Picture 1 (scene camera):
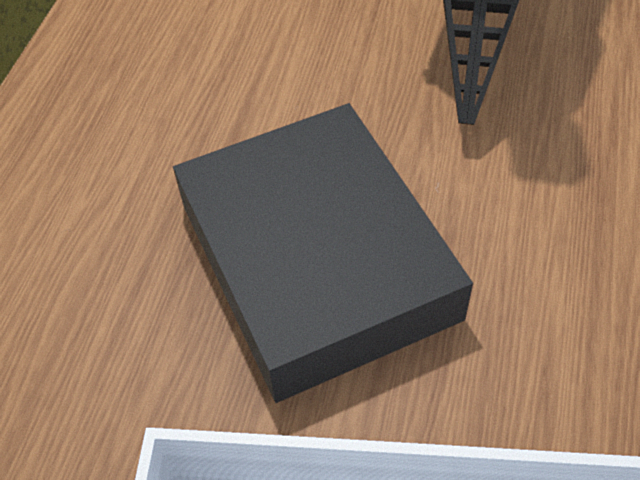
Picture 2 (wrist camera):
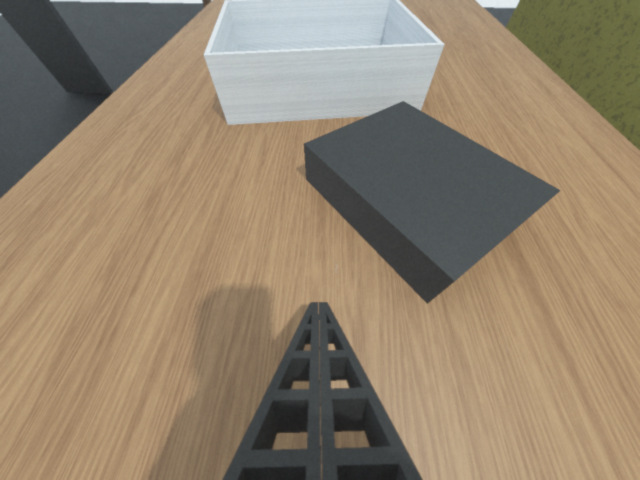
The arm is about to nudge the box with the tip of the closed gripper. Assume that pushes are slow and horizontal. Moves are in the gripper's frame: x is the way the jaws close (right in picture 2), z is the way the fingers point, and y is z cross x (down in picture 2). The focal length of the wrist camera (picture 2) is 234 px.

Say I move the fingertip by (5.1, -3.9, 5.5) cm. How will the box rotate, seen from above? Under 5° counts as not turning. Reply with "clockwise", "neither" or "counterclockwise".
neither

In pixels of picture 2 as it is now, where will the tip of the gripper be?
(393, 203)

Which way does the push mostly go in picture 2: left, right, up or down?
up

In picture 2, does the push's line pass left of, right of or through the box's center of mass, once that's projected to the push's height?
Through it
